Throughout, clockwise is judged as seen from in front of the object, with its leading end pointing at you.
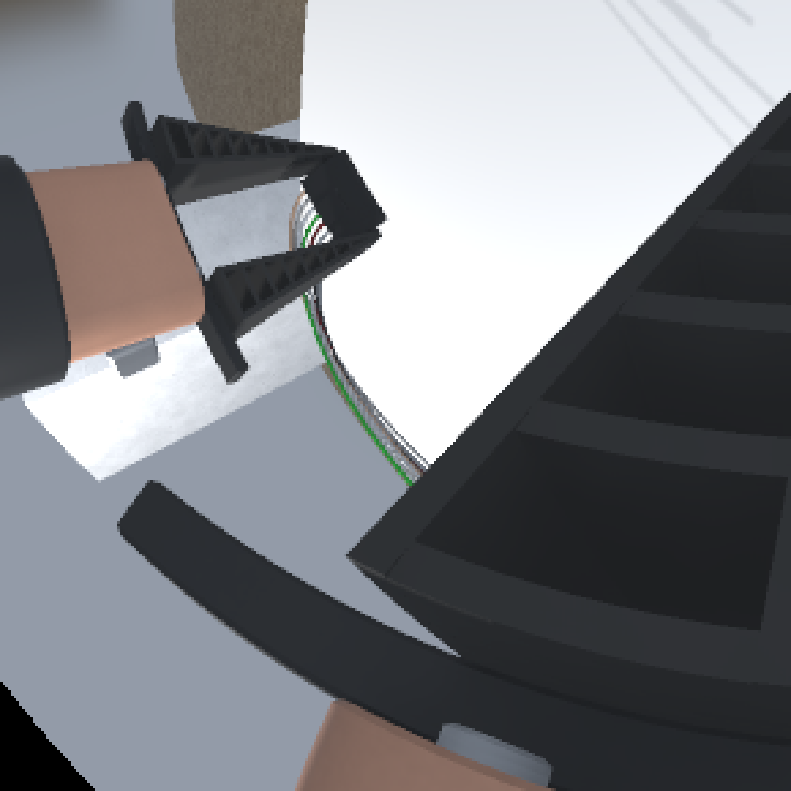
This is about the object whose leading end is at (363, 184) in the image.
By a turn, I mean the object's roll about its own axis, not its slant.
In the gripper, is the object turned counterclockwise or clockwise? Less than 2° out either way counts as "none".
counterclockwise
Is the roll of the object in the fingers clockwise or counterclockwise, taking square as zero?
counterclockwise
